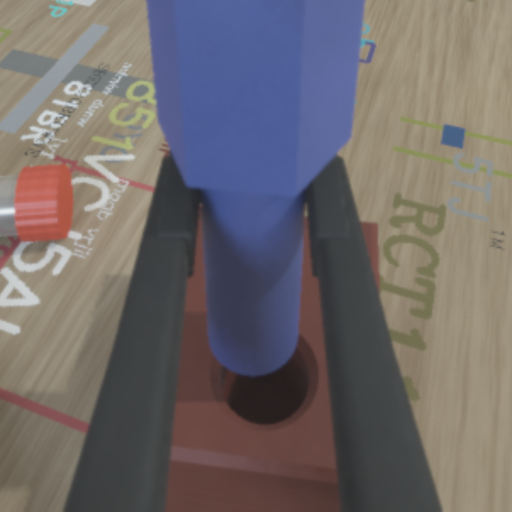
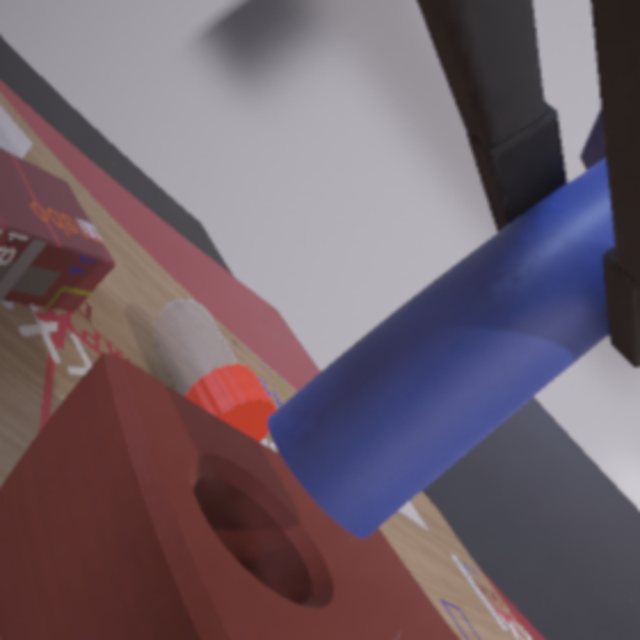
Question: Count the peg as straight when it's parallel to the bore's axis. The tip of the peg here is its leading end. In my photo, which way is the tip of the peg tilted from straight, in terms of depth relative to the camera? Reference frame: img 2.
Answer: Toward the camera
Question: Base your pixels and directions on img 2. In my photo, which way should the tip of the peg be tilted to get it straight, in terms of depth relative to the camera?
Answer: Away from the camera
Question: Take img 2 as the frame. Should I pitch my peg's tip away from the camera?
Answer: Yes.
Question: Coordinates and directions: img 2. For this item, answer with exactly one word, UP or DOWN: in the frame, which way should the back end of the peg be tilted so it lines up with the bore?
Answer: UP
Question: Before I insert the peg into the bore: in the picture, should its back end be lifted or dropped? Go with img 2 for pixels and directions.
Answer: Lifted
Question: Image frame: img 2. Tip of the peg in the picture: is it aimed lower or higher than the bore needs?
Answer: higher
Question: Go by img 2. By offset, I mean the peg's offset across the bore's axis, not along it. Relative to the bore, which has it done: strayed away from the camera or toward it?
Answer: away
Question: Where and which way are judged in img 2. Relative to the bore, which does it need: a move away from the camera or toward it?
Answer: toward
